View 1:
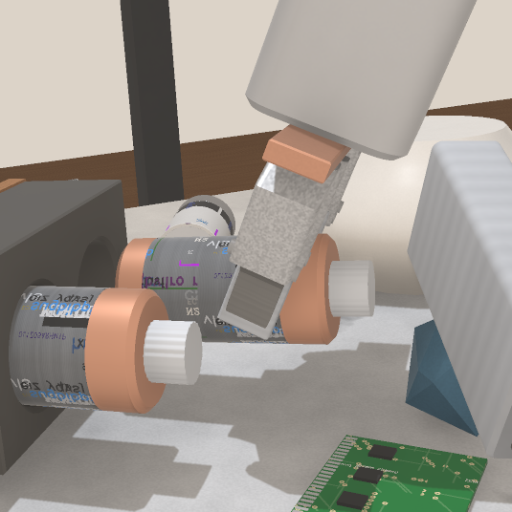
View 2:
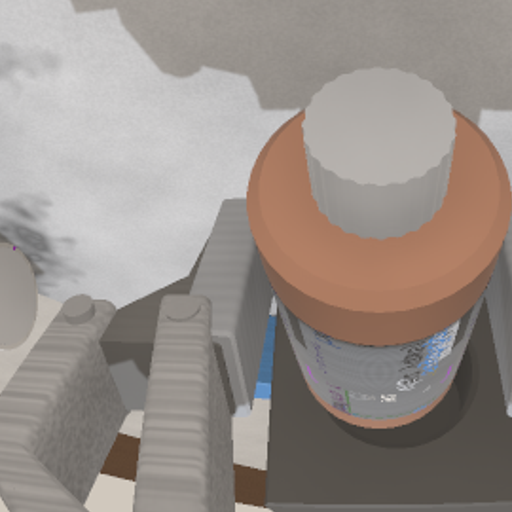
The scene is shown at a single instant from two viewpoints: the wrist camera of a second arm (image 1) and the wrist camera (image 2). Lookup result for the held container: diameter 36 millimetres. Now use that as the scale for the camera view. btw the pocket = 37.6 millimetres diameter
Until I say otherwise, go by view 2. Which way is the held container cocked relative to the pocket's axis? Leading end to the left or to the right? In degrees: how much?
Left, 1°
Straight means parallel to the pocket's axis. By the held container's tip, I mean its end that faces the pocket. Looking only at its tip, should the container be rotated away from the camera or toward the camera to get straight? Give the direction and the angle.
Toward the camera, 2°
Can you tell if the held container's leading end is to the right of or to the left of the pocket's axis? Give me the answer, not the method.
Left
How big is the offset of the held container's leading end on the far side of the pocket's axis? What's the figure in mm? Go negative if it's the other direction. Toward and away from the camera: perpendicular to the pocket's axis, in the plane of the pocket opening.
-0.4
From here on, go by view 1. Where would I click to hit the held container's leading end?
[132, 289]
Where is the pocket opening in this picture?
[100, 293]
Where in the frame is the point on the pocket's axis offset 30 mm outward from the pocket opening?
[182, 295]
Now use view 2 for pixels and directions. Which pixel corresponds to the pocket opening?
[396, 367]
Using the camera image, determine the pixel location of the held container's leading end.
[379, 353]
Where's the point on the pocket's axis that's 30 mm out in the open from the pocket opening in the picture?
[397, 317]
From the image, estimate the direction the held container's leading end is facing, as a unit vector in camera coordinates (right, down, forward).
[0.00, 0.45, 0.89]
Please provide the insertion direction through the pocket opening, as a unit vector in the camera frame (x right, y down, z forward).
[0.02, 0.48, 0.88]
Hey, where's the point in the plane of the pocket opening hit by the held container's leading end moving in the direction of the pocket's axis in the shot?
[380, 369]
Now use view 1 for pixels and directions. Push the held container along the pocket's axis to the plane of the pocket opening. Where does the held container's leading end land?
[104, 288]
